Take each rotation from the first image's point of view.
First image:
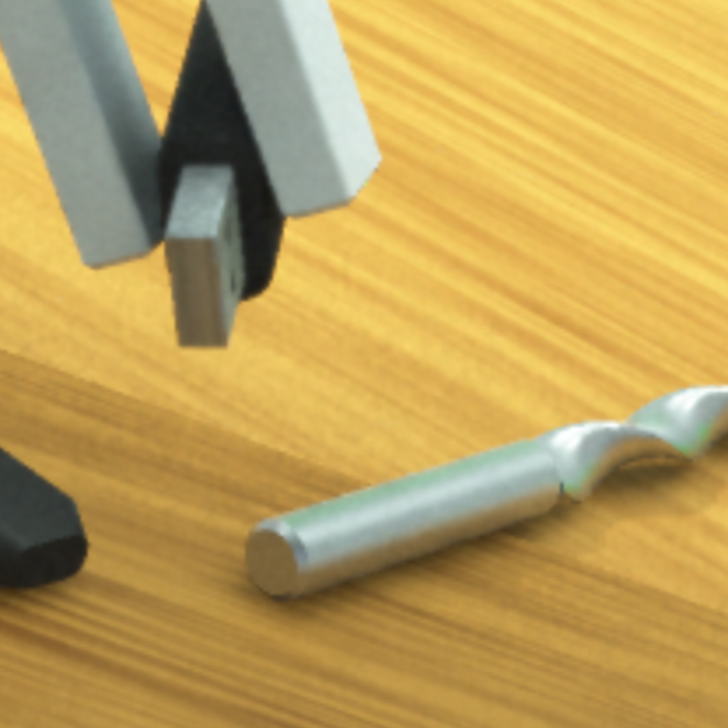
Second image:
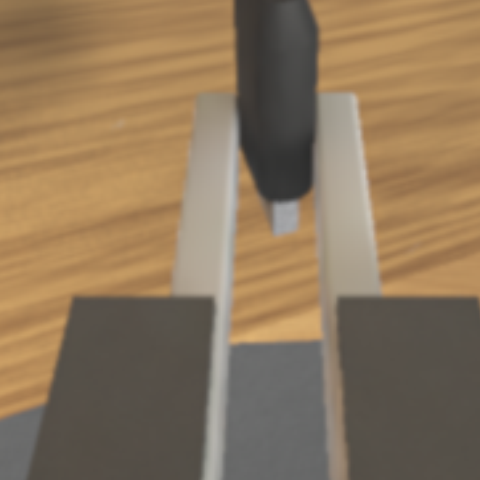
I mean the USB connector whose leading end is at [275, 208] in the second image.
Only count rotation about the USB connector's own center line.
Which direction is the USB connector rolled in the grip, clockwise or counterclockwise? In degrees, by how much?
18 deg clockwise
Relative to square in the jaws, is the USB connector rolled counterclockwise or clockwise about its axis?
Clockwise
